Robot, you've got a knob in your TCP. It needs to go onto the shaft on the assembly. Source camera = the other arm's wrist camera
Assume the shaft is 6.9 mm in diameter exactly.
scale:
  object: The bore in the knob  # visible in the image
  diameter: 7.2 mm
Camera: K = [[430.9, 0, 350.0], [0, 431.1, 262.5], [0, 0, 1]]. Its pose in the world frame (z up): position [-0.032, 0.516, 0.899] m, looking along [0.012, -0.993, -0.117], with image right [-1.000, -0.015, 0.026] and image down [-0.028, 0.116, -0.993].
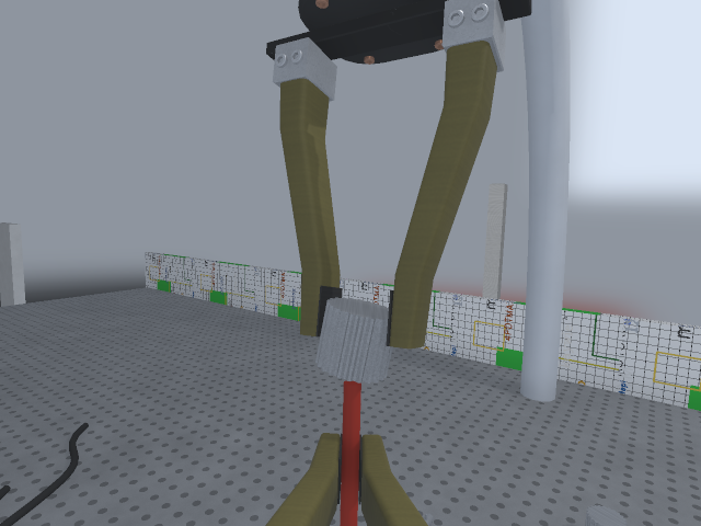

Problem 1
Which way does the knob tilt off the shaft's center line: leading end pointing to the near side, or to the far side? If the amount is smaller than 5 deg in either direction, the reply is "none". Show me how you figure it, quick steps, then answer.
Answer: If it were straight, the knob would be seen about 76° from end-on
It's seen about 69° from end-on
Its rear end leans 76 - 69 = 7° to the near side, so its leading end points to the far side
=> Far side
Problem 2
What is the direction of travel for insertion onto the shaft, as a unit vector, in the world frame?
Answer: [0.00, 0.10, -0.99]
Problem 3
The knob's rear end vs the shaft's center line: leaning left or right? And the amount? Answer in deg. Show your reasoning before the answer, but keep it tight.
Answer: Leading end at [351, 367]
20 mm back along its center line: [361, 317]
If it were straight, that would be at [352, 315]
The difference has a component of 9.0 px right
At about 2.63 px/mm, that's 9.0 / 2.63 = 3.4 mm
Its rear end leans asin(3.4 / 20) = 10° that way, so its leading end points left
=> 10 deg right
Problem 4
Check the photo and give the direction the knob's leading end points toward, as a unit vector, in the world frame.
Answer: [0.17, -0.01, -0.99]
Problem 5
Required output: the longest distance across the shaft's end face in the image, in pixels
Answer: 18
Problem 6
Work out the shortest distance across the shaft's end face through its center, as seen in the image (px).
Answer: 5
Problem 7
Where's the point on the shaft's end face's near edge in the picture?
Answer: [352, 385]
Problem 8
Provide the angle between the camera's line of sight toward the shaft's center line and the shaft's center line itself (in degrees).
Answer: 74
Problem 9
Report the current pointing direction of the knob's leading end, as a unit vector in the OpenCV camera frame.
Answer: [-0.20, 0.97, 0.13]
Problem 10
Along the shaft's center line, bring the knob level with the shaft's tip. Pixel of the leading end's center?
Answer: [350, 384]
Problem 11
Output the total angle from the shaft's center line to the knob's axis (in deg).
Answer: 12
